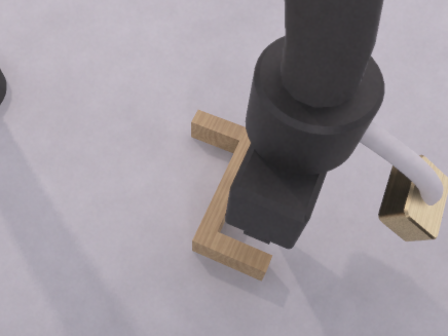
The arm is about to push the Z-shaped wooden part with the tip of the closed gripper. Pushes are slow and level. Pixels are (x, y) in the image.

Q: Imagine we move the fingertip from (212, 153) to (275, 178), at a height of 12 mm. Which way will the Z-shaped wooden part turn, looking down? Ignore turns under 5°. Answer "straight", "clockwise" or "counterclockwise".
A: clockwise

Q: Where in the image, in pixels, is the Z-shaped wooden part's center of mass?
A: (227, 190)
